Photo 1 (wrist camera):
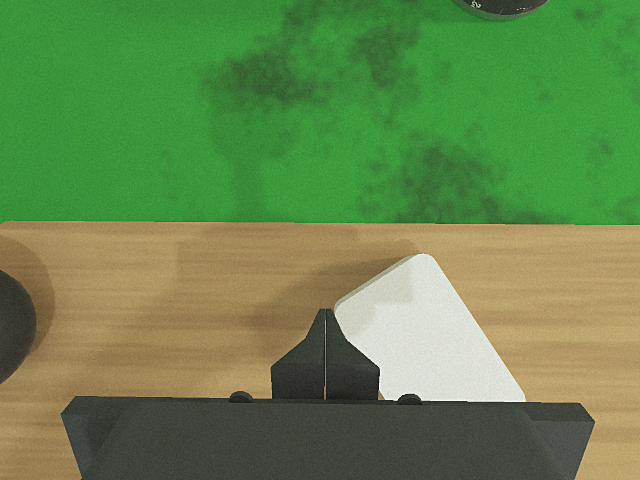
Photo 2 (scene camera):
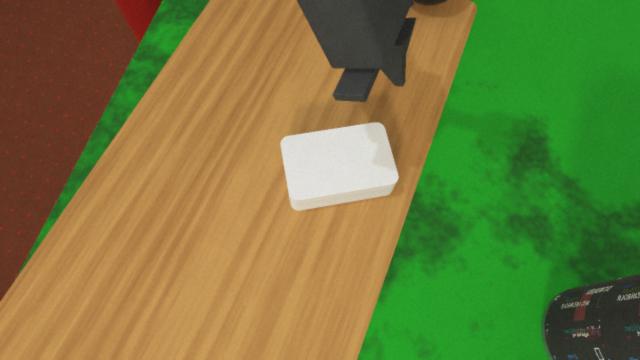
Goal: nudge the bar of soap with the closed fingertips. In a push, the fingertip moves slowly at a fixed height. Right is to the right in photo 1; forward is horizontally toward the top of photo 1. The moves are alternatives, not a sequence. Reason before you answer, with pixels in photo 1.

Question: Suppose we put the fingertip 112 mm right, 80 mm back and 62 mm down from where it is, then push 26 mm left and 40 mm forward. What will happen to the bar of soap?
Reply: Center of mass: [422, 351]
Path: [557, 468] to [500, 383]
Looking along the push, its line passes 24 mm right of the center of mass.
Pushing on the right turns it counterclockwise.
Answer: It slides, and turns counterclockwise by about 5° (seen from above).

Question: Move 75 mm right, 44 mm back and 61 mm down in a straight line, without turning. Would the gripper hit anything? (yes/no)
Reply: Path of the gripper's tip: [325, 315] to [478, 392]
Height above the table: 75 mm to 14 mm
After 85 mm, a finger hits the bar of soap at [454, 385].
Answer: yes

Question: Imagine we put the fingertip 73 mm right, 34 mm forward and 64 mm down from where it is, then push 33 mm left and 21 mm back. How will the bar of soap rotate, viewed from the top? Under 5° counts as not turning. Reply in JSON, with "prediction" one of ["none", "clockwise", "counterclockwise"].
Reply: Center of mass: [422, 351]
Path: [467, 235] to [403, 276]
Looking along the push, its line passes 36 mm right of the center of mass.
Pushing on the right turns it counterclockwise.
Answer: {"prediction": "counterclockwise"}

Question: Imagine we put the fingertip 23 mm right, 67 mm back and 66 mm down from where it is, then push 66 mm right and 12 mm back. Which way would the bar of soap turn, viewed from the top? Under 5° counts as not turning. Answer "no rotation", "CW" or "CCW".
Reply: Center of mass: [422, 351]
Path: [371, 435] to [504, 461]
Looking along the push, its line passes 46 mm right of the center of mass.
Pushing on the right turns it counterclockwise.
Answer: CCW

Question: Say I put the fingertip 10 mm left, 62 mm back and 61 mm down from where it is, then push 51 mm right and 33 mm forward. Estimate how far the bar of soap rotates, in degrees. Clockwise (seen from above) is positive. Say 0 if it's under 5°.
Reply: Center of mass: [422, 351]
Path: [305, 429] to [408, 361]
The line of the push goes through the center of mass.
That leaves almost no lever to turn it.
Answer: 0

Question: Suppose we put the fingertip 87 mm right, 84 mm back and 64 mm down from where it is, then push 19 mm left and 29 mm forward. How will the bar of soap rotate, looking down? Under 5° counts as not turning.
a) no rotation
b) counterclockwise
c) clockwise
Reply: Center of mass: [422, 351]
Path: [502, 473] to [462, 411]
Looking along the push, its line passes 1 mm right of the center of mass.
That leaves almost no lever to turn it.
Answer: a

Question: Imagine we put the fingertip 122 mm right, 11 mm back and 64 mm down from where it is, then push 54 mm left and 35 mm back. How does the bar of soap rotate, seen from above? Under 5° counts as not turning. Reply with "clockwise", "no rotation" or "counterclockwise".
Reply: Center of mass: [422, 351]
Path: [567, 322] to [462, 392]
Looking along the push, its line passes 28 mm left of the center of mass.
Pushing on the left turns it clockwise.
Answer: clockwise
